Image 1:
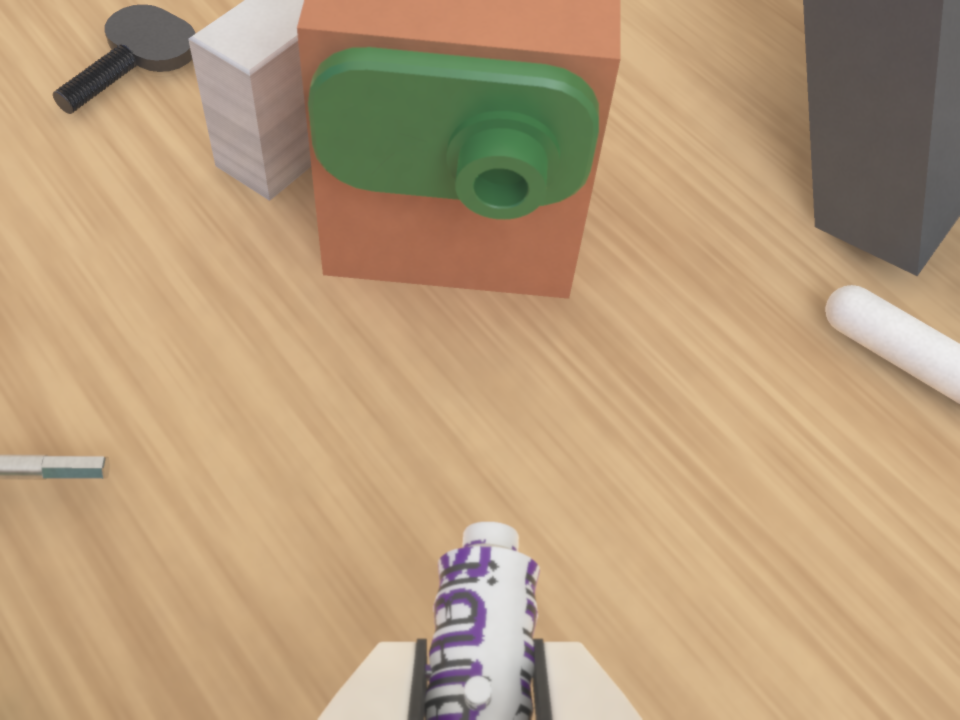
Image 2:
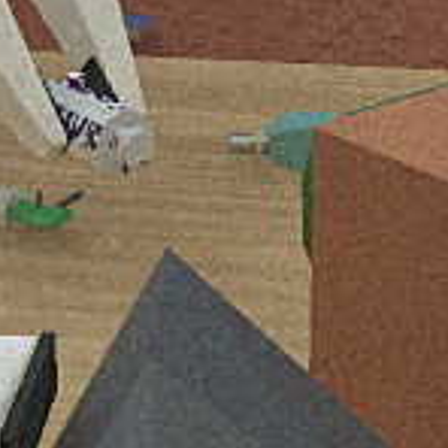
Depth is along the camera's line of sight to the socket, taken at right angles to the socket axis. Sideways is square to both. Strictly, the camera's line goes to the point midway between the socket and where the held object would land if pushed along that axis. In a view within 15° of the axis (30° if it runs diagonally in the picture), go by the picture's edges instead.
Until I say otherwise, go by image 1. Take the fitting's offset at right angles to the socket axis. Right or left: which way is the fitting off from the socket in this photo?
It's off to the right.
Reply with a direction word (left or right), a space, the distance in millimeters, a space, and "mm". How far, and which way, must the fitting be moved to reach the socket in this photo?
left 3 mm
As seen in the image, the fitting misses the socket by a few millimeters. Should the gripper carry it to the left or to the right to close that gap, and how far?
To the left, 3 mm
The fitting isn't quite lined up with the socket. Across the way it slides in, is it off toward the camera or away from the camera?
away
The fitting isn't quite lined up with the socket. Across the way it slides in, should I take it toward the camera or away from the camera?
toward
